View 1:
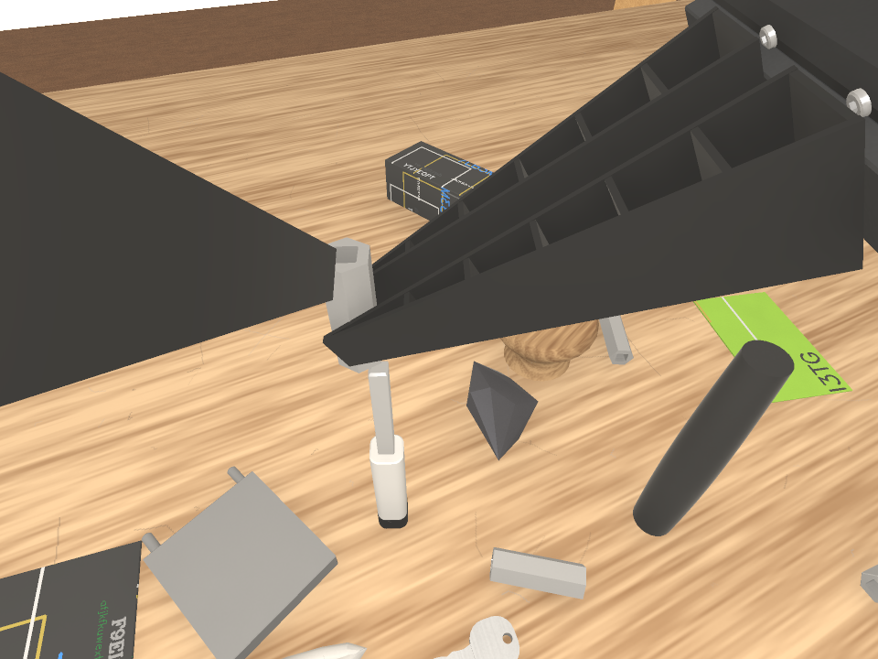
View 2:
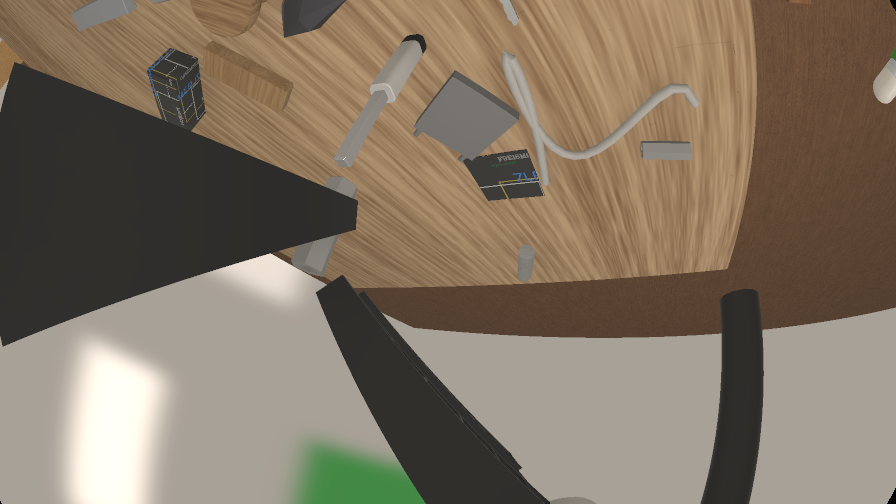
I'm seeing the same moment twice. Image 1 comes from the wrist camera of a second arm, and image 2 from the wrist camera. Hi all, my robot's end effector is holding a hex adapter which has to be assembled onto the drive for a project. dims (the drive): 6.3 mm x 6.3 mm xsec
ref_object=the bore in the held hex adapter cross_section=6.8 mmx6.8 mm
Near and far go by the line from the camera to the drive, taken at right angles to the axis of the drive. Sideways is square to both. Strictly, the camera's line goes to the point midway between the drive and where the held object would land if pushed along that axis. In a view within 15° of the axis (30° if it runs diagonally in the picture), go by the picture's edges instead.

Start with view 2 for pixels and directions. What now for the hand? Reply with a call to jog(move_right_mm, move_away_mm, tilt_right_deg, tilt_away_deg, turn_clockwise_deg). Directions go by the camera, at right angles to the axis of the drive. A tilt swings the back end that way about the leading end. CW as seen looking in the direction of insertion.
jog(-4.9, -1.7, -1, -1, 0)
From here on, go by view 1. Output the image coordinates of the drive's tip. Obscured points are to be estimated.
[378, 367]
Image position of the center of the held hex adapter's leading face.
[360, 355]
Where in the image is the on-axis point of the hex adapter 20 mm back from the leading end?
[353, 308]
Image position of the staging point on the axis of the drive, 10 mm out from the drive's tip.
[375, 346]
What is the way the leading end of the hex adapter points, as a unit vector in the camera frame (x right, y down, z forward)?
[0.00, 0.69, 0.72]
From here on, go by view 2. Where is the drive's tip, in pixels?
[341, 163]
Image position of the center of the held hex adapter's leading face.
[343, 185]
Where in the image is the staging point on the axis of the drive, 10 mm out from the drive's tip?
[332, 181]
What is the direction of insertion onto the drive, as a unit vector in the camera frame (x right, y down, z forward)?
[0.23, -0.88, 0.42]
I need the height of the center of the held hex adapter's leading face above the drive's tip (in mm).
8.5
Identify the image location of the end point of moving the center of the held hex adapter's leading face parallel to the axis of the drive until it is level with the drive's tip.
[350, 170]
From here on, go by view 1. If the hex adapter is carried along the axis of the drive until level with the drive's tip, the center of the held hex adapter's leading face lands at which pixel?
[363, 372]
